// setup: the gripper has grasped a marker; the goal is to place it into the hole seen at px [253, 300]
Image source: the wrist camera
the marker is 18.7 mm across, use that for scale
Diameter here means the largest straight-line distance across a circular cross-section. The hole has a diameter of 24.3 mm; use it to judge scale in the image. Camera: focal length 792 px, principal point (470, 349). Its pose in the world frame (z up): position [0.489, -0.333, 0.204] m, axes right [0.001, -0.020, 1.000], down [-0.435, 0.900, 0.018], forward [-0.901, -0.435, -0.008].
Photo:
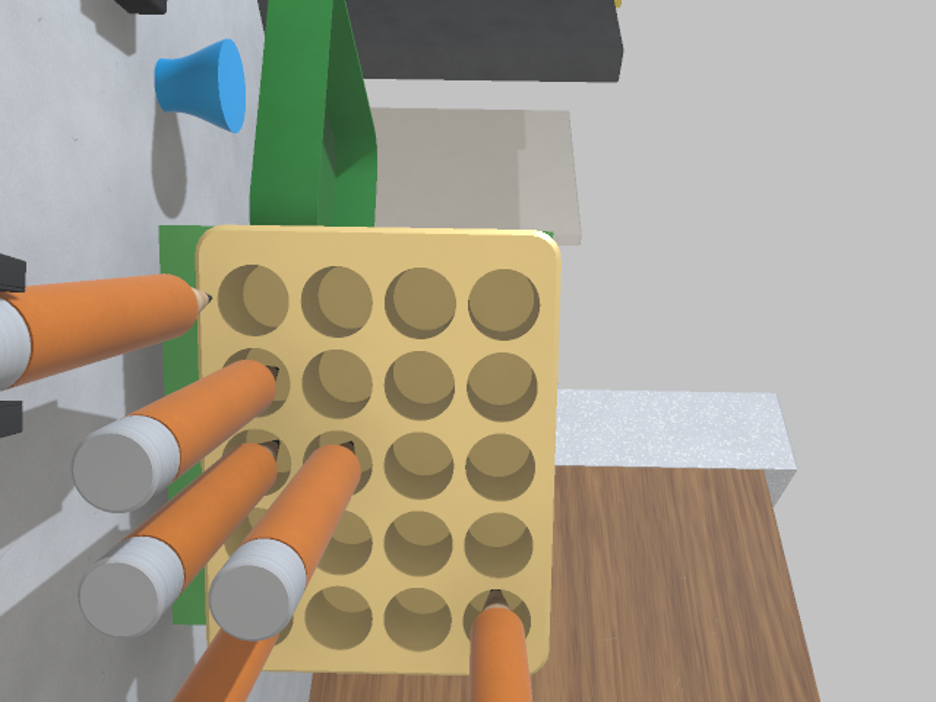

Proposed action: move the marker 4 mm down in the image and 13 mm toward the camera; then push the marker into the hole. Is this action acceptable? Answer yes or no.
Yes. It's already straight, so go ahead.
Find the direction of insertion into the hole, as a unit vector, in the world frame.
[-0.83, -0.55, 0.00]
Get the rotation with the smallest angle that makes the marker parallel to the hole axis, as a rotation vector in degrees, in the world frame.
[0, 0, 0]
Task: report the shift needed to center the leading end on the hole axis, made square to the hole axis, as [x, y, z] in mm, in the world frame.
[-0.5, 0.8, 13.4]
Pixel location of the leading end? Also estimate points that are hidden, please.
(209, 297)
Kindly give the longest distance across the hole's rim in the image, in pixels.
73
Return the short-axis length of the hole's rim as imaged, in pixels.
70
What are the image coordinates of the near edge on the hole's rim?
(287, 292)
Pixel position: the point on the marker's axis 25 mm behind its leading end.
(181, 303)
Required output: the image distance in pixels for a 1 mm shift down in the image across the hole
3.0
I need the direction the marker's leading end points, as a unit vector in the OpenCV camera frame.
[0.01, -0.13, 0.99]
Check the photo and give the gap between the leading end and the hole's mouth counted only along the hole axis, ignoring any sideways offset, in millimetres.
4
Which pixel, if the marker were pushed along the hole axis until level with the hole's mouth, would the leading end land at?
(213, 297)
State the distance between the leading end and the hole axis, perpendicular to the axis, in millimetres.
13
